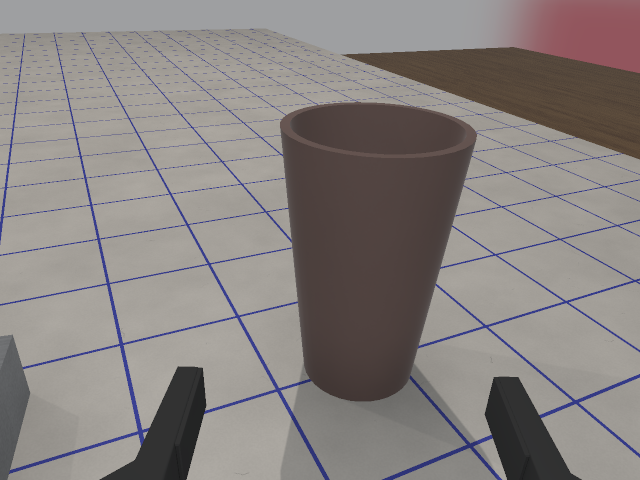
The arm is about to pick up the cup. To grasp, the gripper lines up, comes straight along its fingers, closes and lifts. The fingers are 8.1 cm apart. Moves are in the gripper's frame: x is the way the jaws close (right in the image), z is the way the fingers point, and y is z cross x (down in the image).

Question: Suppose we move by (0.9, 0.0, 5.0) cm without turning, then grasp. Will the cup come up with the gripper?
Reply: No.
